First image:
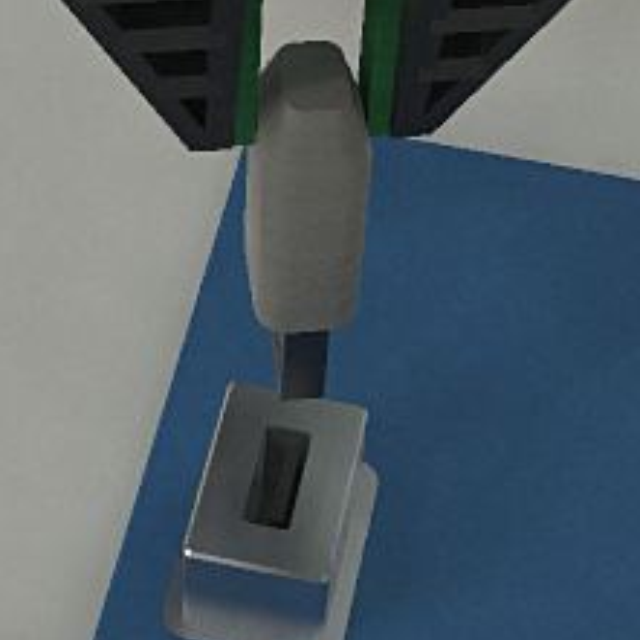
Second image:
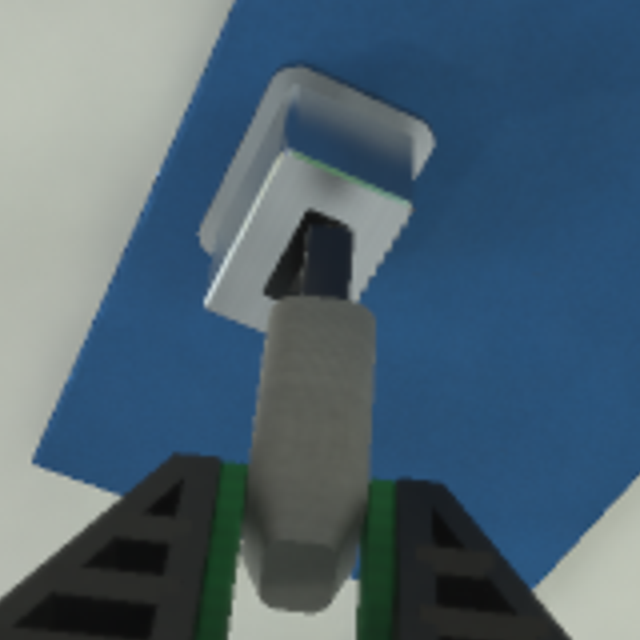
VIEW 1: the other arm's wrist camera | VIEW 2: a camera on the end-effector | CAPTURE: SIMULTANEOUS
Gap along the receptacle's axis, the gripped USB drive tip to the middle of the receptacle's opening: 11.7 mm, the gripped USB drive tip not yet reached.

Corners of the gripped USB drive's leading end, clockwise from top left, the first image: (264, 309), (307, 306), (324, 399), (279, 402)
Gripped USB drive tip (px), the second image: (325, 277)
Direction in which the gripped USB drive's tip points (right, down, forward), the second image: [0.07, -0.76, 0.65]
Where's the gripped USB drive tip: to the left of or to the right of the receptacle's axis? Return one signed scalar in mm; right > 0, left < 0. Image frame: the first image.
+1
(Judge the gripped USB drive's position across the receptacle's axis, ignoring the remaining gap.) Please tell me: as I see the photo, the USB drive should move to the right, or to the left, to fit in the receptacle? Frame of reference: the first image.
To the left
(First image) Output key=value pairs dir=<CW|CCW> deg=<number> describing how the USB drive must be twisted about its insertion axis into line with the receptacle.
dir=CW deg=19
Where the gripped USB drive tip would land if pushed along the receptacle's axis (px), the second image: (331, 208)
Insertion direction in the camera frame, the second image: [0.07, -0.76, 0.65]
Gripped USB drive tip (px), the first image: (294, 353)
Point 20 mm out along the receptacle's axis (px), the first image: (285, 358)
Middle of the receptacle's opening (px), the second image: (304, 260)
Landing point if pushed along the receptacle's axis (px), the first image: (289, 421)
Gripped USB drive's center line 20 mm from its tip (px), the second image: (312, 412)
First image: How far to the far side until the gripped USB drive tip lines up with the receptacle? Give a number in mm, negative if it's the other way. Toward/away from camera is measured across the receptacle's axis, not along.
-7
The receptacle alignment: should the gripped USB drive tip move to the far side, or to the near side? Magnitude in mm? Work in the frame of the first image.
Near side, 7 mm
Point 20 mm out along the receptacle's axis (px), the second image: (291, 382)
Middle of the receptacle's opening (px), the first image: (277, 476)
